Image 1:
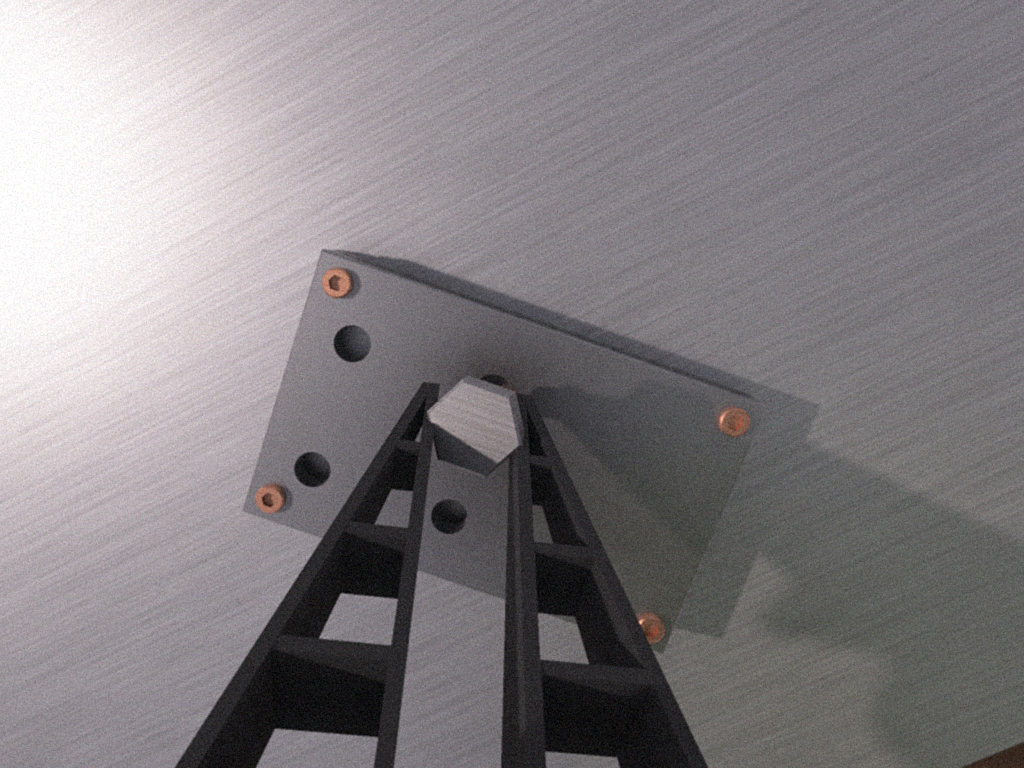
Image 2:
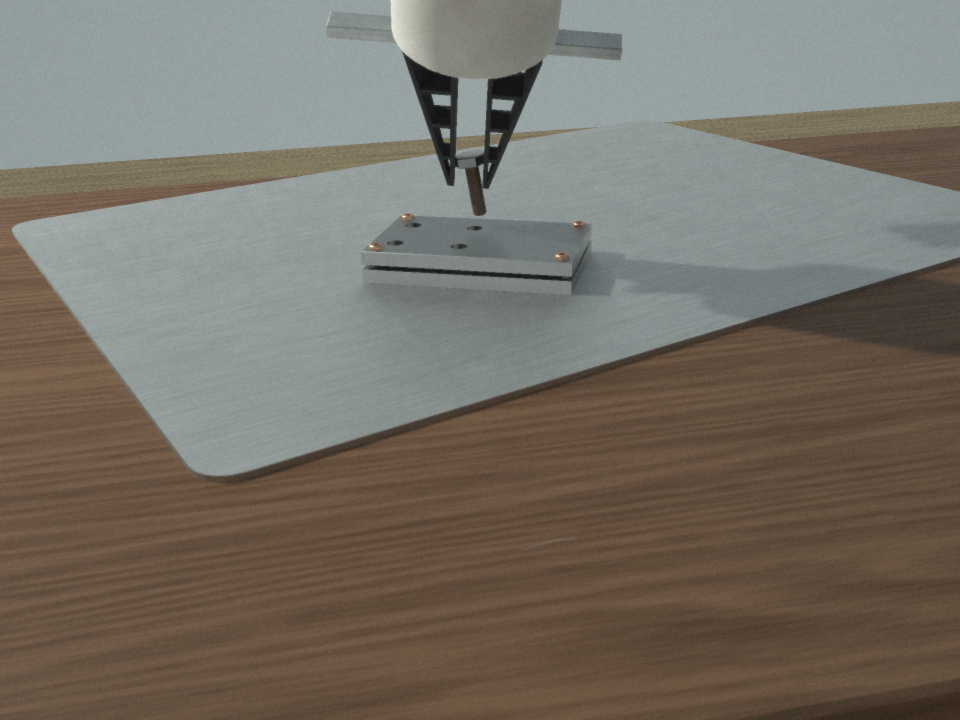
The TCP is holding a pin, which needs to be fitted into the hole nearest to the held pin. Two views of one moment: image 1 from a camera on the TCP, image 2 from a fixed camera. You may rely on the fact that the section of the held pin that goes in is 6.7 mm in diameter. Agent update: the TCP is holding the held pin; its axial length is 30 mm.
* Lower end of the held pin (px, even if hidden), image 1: (505, 401)
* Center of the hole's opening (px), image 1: (492, 392)
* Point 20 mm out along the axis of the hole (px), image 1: (487, 410)
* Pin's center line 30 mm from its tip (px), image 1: (473, 428)
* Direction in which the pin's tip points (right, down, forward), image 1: [0.17, -0.13, 0.98]
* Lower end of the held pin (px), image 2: (480, 214)
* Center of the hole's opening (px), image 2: (474, 228)
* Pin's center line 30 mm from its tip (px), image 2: (469, 154)
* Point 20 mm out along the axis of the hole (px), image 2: (473, 188)
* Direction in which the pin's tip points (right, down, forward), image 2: [0.17, 0.90, 0.39]
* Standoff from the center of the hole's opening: 7 mm
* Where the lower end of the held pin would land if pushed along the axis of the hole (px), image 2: (480, 228)
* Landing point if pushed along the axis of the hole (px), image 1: (506, 395)
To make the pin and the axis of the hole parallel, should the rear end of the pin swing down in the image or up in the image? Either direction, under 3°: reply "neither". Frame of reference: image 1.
neither
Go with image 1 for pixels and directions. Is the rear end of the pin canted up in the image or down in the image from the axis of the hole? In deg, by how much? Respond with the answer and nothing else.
Up, 1°
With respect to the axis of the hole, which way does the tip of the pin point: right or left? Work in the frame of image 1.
Right
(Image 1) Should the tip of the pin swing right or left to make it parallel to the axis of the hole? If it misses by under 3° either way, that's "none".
Left
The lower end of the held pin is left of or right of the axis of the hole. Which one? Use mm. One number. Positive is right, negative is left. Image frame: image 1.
+3
